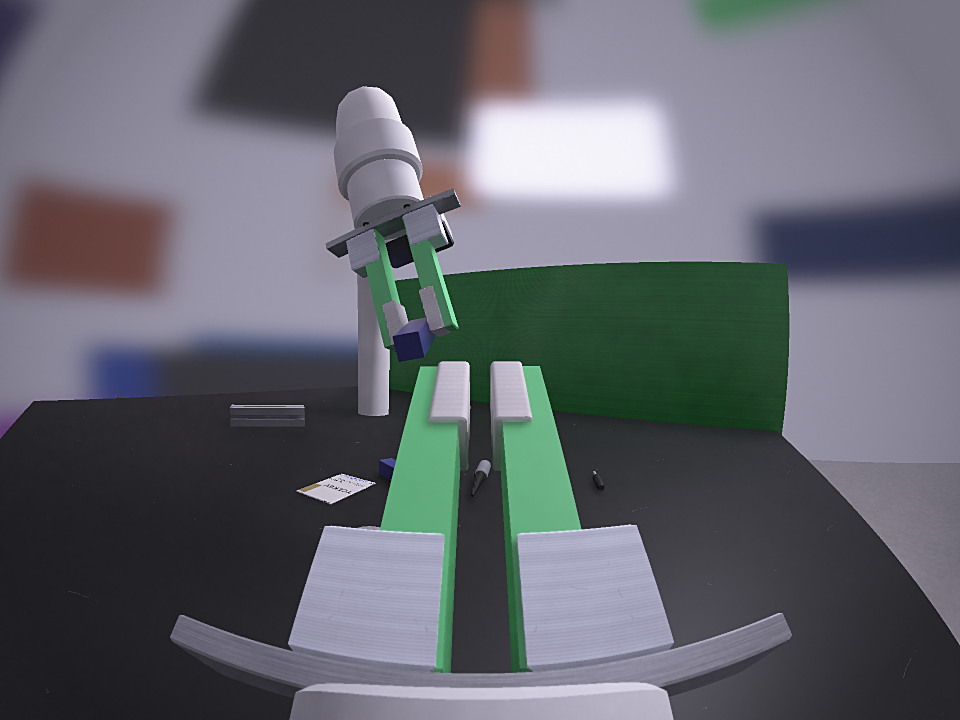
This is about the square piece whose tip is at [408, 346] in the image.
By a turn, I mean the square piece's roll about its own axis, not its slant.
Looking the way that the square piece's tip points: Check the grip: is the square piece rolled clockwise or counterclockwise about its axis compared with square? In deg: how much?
9° counterclockwise
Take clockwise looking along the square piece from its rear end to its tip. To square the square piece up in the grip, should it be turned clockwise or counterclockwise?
clockwise
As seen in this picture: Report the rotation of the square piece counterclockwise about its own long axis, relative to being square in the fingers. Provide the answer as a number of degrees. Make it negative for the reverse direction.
-9
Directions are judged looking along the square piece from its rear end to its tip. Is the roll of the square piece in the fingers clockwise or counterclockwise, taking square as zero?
counterclockwise
